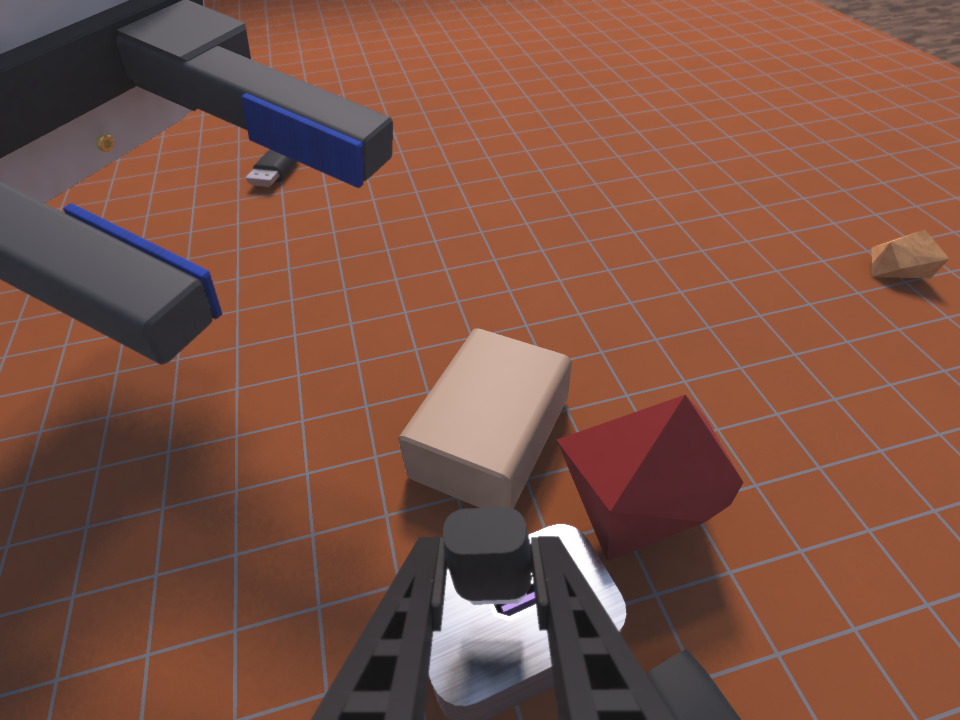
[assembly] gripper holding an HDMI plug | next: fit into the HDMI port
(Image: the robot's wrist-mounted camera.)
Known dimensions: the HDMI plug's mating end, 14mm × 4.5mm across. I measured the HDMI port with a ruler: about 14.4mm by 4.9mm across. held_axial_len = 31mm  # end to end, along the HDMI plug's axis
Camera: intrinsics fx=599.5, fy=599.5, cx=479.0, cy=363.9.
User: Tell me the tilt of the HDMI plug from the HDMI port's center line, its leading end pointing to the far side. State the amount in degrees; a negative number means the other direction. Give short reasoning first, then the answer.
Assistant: Leading end at (495, 594)
30 mm back along its center line: (484, 532)
If it were straight, that would be at (492, 529)
The difference has a component of 3.2 px to the near side
At about 4.99 px/mm, that's 3.2 / 4.99 = 0.6 mm
Its back end leans asin(0.6 / 30) = 1° that way, so its leading end points to the far side
Answer: +1
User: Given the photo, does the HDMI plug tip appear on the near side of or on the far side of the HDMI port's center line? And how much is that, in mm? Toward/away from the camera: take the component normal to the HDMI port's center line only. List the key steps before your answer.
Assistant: Leading end at (495, 594), HDMI port at (523, 598)
Gap along the axis ≈ 12.1 mm
Pushed straight in, it lands at (496, 614)
Its miss has a component of 17.1 px to the near side
Scale that way ≈ 4.22 px/mm
Offset = 17.1 / 4.22 = 4.1 mm
Answer: 4.1 mm to the near side
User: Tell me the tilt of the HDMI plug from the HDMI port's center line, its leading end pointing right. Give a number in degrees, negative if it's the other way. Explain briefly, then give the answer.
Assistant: Leading end at (495, 594)
30 mm back along its center line: (484, 532)
If it were straight, that would be at (492, 529)
The difference has a component of 7.7 px left
At about 5.41 px/mm, that's 7.7 / 5.41 = 1.4 mm
Its back end leans asin(1.4 / 30) = 3° that way, so its leading end points right
Answer: +3
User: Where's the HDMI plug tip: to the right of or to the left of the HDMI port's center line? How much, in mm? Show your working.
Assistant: Leading end at (495, 594), HDMI port at (523, 598)
Gap along the axis ≈ 12.1 mm
Pushed straight in, it lands at (496, 614)
Its miss has a component of 27.5 px left
Scale that way ≈ 4.2 px/mm
Offset = 27.5 / 4.2 = 6.5 mm
Answer: 6.5 mm left
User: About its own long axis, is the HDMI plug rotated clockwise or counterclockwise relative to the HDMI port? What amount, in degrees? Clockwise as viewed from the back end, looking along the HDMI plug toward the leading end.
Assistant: 23° clockwise
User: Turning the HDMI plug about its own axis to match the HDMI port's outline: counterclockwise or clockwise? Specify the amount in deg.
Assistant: 23° counterclockwise
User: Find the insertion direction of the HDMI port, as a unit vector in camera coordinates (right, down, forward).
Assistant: [0.04, 0.68, 0.73]
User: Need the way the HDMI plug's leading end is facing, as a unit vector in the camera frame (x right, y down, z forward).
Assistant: [0.09, 0.66, 0.74]
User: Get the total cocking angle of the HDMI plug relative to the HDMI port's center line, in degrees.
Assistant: 3
